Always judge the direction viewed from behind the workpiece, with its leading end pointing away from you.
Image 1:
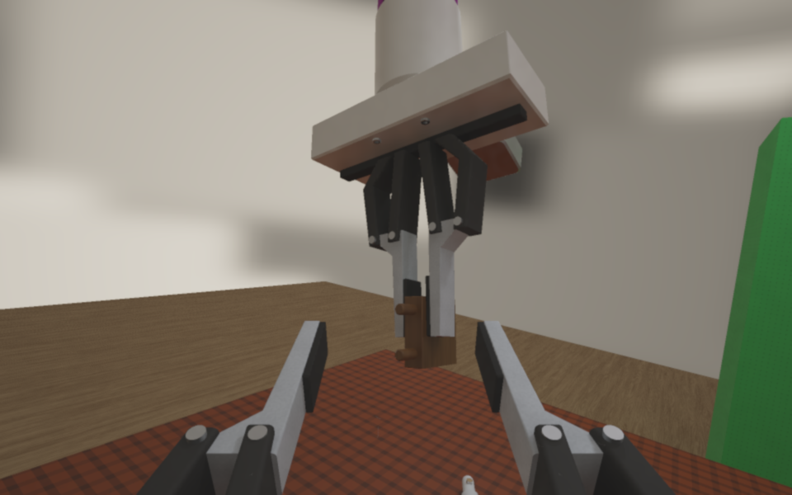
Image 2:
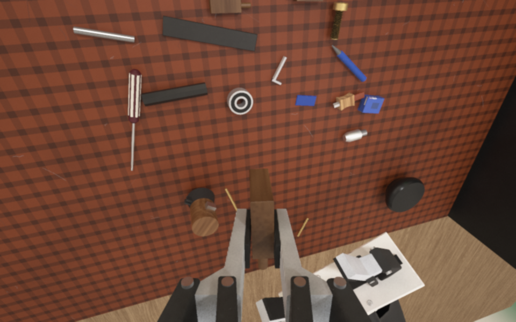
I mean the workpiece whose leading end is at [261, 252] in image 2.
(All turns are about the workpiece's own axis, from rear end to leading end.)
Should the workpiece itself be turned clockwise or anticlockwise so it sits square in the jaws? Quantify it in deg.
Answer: Clockwise, 2.5°
